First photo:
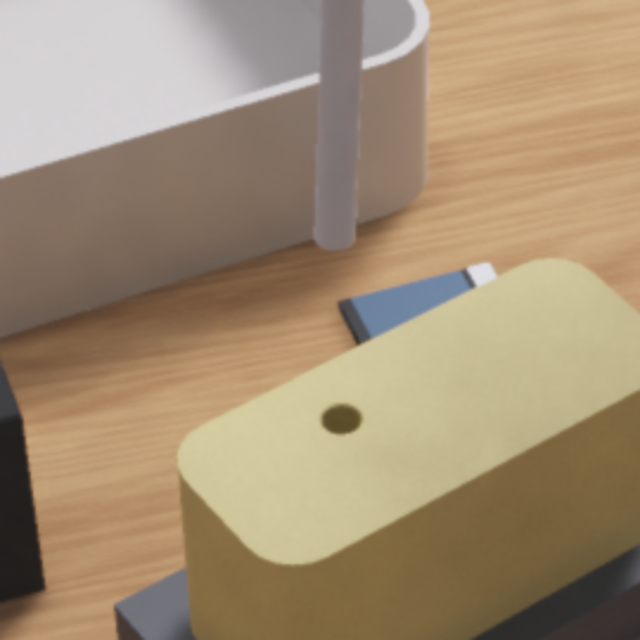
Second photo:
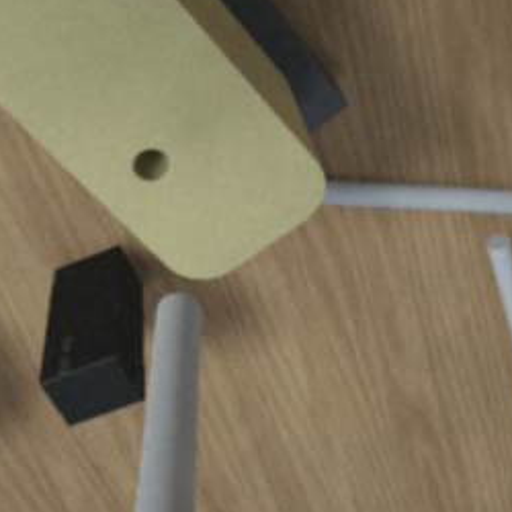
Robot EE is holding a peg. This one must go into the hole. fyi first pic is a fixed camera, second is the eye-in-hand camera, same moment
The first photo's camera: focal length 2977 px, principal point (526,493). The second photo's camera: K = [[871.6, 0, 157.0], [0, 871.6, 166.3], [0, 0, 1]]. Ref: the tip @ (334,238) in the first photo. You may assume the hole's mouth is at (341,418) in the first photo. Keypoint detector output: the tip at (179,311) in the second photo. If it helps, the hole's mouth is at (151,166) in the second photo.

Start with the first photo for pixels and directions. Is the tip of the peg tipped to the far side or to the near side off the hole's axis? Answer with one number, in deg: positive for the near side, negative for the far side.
4.9

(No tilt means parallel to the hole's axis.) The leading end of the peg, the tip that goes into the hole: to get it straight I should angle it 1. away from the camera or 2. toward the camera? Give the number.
1

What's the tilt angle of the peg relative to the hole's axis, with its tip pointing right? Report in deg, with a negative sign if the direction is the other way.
-2.7

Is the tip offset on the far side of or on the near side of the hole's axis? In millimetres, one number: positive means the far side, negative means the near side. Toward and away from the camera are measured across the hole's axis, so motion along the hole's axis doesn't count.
-3

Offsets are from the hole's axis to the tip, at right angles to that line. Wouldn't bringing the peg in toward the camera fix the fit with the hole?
No
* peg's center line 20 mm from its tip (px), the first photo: (338,129)
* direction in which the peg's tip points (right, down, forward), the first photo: [-0.07, 0.74, 0.67]
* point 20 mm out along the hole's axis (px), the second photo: (154,225)
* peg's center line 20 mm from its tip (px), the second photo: (172,411)
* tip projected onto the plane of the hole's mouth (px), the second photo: (168,165)
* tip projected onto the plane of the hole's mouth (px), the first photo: (339,432)
